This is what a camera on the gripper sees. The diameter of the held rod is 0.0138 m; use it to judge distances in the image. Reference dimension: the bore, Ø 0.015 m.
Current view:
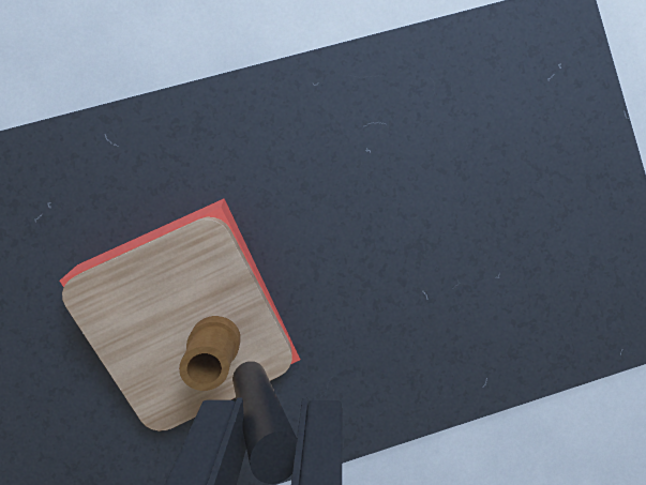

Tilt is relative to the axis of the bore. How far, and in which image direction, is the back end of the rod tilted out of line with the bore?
7° to the right
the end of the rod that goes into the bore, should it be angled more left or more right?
right
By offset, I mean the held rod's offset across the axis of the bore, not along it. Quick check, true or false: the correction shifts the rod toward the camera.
False
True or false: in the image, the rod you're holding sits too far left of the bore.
False
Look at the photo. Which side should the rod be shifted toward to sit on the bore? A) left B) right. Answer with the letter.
A
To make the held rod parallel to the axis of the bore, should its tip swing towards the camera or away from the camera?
towards
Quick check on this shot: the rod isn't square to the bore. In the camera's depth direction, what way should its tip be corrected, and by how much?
Toward the camera, 13°
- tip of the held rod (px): [249, 377]
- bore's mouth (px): [204, 368]
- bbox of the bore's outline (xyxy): [187, 353, 221, 383]
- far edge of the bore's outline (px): [200, 383]
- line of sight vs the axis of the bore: 29°
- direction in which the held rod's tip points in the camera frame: [-0.33, 0.01, 0.94]
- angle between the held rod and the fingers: 26°
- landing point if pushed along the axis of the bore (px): [251, 362]
